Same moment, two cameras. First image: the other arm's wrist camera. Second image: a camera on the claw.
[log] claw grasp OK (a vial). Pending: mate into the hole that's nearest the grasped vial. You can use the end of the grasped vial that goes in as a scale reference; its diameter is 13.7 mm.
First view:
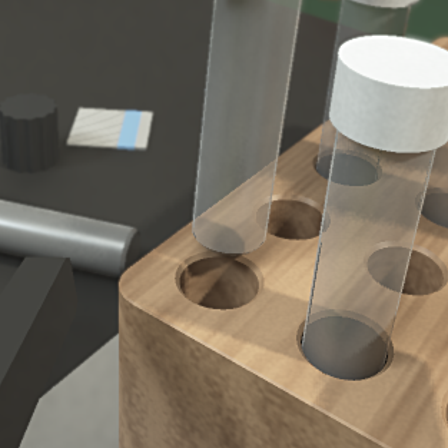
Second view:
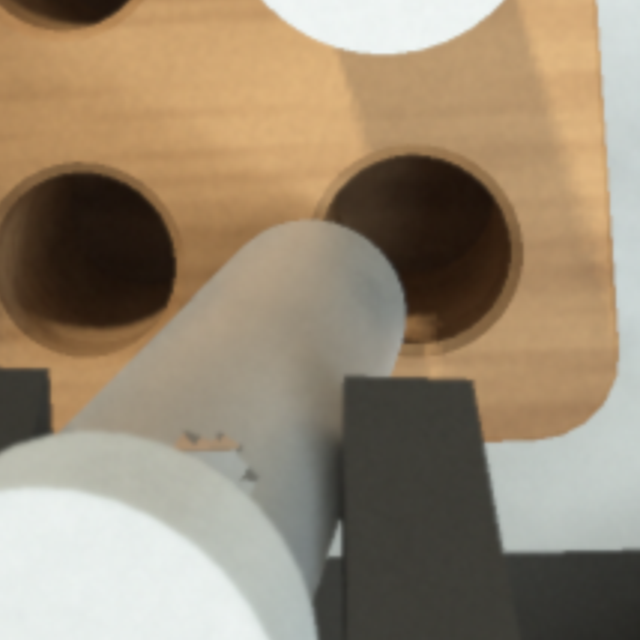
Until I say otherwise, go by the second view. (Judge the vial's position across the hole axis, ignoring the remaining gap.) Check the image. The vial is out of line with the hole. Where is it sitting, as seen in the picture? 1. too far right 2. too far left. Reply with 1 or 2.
2
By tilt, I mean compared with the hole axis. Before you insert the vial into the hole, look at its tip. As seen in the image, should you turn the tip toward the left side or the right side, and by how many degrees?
The left side, 3 degrees
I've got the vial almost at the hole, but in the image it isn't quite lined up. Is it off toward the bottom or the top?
bottom
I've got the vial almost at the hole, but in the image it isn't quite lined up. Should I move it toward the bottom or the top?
top
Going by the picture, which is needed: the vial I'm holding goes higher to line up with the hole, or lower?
higher
